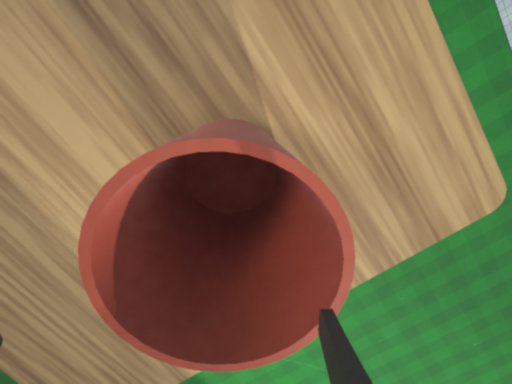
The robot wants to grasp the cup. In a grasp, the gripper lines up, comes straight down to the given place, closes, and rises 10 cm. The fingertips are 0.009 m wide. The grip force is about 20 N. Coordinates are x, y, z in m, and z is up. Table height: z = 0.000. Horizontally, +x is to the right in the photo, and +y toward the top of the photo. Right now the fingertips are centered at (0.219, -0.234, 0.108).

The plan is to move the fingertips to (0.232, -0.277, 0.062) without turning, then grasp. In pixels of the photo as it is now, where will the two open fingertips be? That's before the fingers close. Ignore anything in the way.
(123, 328) and (320, 322)

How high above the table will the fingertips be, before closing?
0.062 m

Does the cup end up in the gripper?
No

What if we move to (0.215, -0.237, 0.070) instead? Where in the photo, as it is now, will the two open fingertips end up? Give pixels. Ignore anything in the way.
(54, 261) and (286, 255)

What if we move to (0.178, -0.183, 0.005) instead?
(21, 96) and (200, 93)

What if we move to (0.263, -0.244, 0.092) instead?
(173, 315) and (434, 307)

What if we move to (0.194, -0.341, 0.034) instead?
(88, 378) and (238, 372)
